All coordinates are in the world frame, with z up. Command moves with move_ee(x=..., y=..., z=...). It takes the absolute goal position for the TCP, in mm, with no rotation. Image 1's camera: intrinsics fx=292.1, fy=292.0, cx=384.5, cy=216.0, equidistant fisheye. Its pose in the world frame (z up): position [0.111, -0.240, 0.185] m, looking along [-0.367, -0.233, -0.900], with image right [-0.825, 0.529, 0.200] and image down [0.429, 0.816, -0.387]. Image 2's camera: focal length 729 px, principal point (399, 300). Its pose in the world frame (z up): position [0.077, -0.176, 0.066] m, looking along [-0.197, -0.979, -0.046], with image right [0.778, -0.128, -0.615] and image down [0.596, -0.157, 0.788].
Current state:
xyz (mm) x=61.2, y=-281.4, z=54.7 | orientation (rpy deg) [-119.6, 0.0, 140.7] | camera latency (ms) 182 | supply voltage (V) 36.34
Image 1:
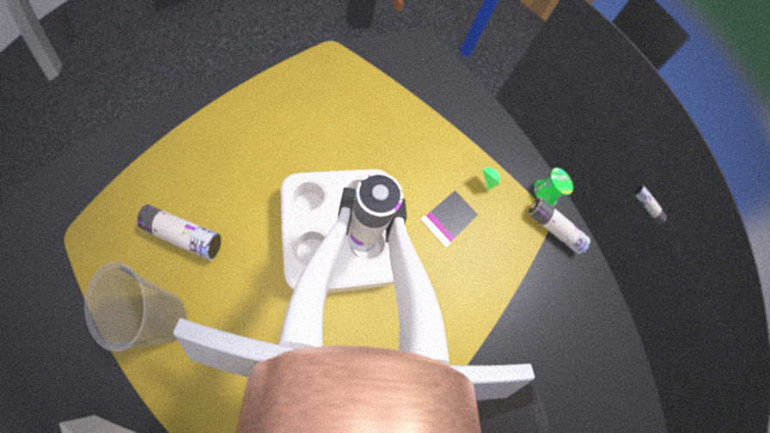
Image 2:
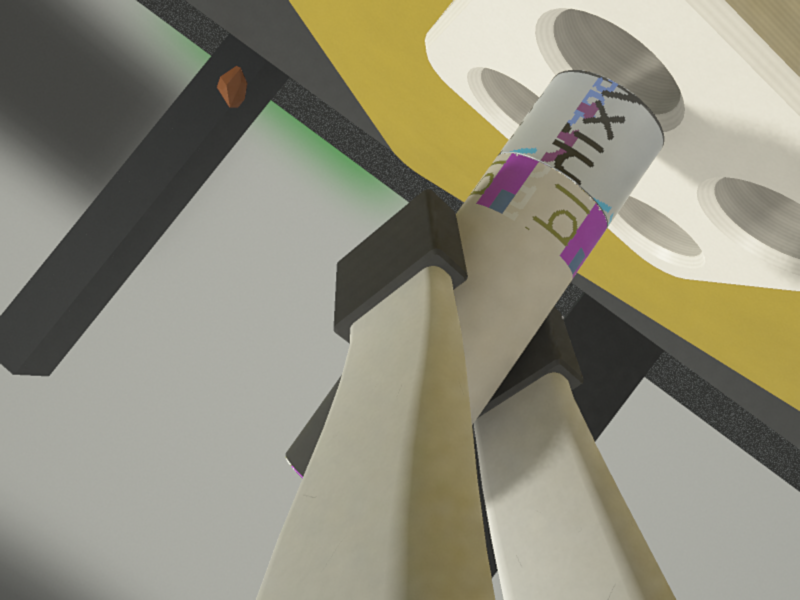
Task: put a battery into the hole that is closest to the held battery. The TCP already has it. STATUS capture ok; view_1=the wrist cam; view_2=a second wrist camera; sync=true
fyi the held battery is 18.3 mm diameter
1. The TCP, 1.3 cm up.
move_ee(x=61.2, y=-281.4, z=67.7)
